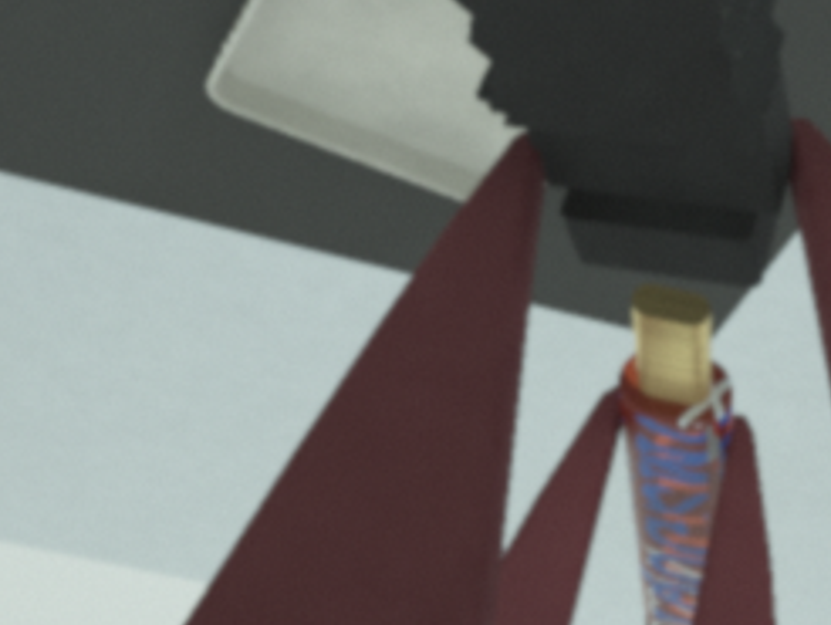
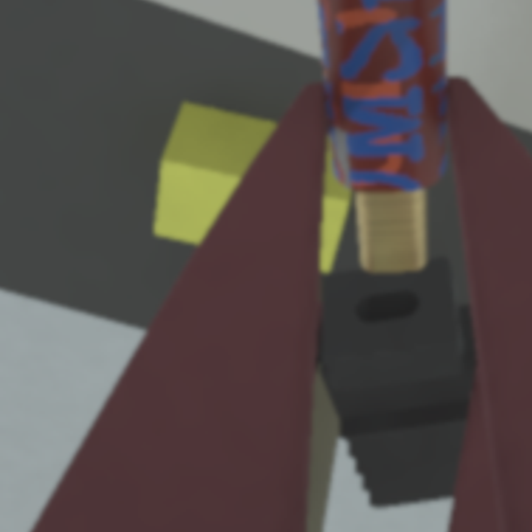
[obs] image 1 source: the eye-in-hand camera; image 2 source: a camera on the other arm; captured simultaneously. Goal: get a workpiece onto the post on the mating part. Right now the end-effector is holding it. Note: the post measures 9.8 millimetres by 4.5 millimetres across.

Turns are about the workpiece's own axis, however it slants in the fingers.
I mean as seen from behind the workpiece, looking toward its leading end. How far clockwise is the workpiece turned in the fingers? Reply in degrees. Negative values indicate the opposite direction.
17.5
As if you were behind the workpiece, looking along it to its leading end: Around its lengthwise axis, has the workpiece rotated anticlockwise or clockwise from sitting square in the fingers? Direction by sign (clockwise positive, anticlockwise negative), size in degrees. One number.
17.5
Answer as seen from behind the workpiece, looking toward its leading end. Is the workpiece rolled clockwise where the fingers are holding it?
Yes
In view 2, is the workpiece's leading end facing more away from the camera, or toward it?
Toward
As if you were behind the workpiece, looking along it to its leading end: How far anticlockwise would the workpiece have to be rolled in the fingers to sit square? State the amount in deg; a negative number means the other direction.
17.5
